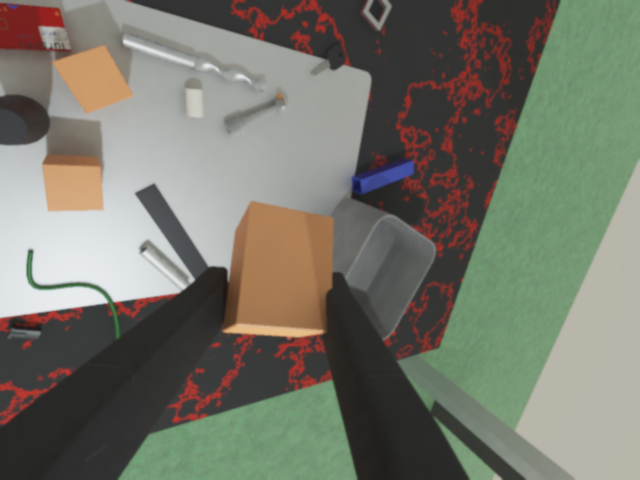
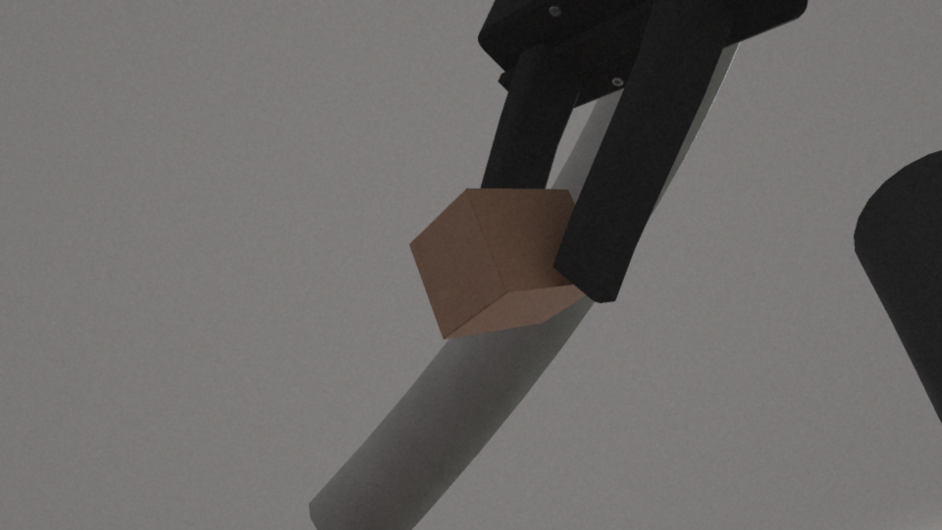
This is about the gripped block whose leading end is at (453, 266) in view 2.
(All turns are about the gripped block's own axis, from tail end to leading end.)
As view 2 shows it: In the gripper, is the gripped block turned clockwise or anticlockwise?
Anticlockwise
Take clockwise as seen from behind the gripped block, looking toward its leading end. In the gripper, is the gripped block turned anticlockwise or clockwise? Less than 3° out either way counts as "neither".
Clockwise
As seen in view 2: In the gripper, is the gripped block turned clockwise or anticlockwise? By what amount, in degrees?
Anticlockwise, 19.8°
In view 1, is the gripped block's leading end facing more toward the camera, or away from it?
Away
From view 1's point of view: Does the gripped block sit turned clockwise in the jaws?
Yes
